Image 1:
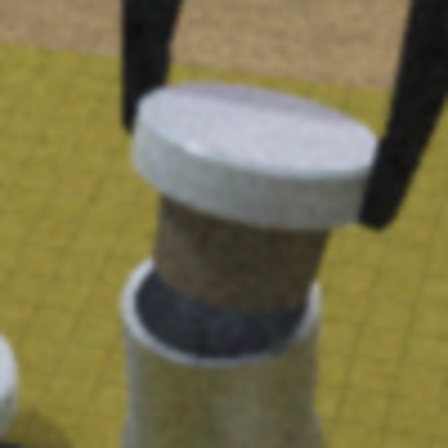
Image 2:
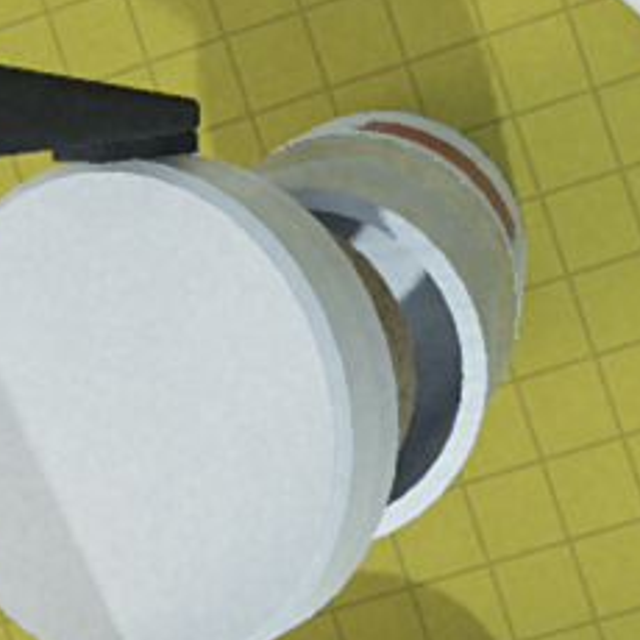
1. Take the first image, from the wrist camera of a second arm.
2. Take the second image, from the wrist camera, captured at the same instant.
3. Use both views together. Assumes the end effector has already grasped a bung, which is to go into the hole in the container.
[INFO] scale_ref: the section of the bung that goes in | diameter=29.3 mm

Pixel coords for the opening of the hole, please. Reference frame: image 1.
(221, 300)
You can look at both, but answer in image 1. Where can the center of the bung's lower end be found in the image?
(232, 275)
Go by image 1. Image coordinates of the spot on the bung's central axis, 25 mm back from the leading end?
(262, 135)
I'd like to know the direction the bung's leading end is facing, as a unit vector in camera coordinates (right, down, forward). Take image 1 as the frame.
[-0.18, 0.86, 0.48]
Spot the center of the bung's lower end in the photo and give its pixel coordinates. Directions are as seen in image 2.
(277, 366)
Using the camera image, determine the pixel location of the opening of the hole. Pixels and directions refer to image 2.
(303, 368)
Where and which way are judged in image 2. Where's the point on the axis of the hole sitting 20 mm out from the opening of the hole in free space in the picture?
(269, 417)
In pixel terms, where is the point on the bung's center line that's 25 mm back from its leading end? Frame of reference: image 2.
(126, 415)
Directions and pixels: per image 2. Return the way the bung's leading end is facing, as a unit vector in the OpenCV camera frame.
[0.48, 0.00, 0.88]
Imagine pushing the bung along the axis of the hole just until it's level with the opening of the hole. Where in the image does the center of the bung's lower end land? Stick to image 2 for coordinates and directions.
(285, 355)
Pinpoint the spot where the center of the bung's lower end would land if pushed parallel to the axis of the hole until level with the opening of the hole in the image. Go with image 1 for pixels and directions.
(232, 297)
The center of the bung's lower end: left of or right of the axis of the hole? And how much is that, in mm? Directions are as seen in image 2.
left, 1.7 mm
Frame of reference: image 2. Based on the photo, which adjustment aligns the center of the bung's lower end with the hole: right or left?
right
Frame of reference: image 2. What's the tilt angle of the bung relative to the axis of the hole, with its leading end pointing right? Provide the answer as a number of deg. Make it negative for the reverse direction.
20
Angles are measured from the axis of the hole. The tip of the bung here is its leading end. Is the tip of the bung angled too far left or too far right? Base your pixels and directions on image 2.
Too far right
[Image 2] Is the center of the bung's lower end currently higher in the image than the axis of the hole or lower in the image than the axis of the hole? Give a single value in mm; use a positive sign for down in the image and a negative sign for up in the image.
-1.2
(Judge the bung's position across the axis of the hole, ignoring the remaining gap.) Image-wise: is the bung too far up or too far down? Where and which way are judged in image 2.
Too far up
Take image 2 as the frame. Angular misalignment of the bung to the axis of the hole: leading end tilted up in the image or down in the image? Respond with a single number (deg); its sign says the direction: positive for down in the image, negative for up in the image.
1
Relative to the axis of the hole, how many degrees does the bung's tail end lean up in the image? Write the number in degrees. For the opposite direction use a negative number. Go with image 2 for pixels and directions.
1
